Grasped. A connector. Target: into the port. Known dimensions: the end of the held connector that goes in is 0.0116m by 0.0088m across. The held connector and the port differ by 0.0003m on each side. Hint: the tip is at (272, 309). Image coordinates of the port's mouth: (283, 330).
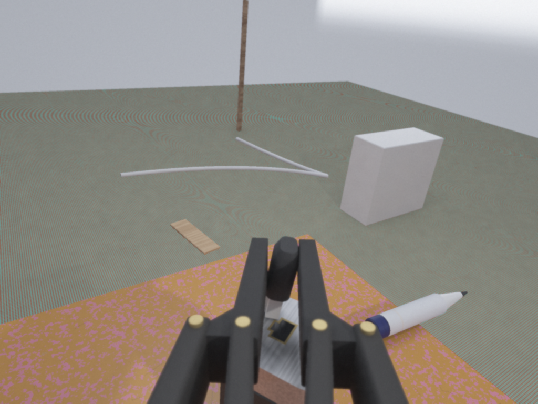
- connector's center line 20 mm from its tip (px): (279, 280)
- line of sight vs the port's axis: 44 deg
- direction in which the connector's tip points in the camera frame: [-0.17, 0.83, 0.53]
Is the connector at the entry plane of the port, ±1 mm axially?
yes
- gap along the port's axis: 0.8 mm
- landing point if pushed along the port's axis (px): (272, 310)
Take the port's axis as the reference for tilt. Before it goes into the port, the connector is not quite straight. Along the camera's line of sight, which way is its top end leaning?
Toward the camera
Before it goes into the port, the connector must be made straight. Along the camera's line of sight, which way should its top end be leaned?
Away from the camera
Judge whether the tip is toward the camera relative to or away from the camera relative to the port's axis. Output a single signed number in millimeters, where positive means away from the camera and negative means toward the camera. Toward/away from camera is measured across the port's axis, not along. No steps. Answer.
11.8
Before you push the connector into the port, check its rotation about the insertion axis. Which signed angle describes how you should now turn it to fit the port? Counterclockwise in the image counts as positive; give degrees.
-26°
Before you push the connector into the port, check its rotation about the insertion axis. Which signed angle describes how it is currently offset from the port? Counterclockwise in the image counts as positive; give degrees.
+26°
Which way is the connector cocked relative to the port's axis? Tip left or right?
left
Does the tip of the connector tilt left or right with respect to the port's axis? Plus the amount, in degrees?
5 deg left
